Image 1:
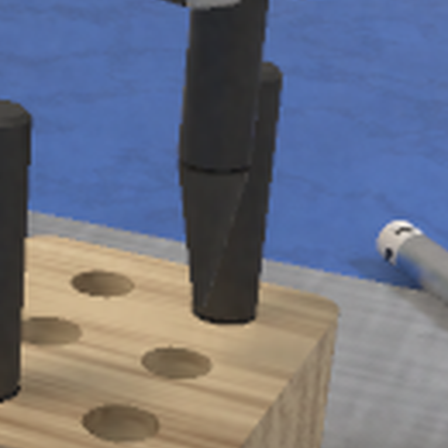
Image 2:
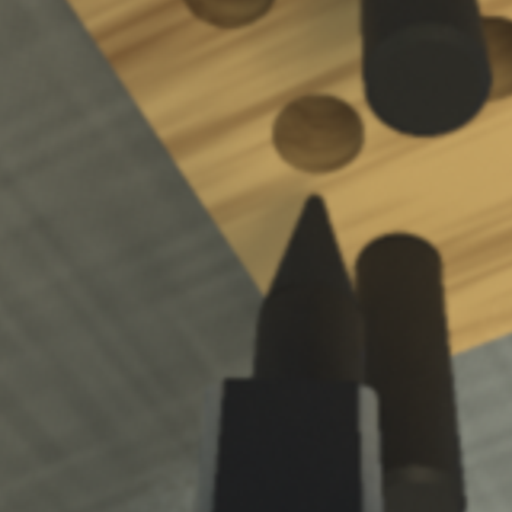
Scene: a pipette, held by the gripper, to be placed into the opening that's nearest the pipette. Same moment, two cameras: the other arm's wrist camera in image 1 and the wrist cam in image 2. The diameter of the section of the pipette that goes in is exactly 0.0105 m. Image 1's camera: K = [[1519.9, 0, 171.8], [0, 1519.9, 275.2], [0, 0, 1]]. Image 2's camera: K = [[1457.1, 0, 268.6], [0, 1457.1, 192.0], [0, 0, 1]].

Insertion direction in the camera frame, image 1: [-0.08, 0.92, 0.39]
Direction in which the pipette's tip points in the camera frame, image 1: [-0.08, 0.91, 0.40]
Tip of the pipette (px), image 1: (199, 304)
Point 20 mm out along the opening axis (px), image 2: (316, 232)
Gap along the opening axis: 9.0 mm
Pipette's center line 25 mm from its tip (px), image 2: (309, 340)
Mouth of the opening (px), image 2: (318, 134)
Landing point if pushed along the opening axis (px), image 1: (194, 358)
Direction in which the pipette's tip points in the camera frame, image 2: [0.05, -0.54, 0.84]
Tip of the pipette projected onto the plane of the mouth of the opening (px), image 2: (315, 159)
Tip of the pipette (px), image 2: (315, 201)
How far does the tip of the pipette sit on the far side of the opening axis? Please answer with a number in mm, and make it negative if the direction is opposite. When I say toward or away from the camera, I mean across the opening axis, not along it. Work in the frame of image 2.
3.3
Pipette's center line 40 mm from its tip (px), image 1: (225, 43)
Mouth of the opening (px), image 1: (176, 363)
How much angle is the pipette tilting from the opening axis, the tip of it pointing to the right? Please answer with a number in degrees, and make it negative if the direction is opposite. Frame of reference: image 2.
0.6
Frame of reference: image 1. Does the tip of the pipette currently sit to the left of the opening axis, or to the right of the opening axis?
Right
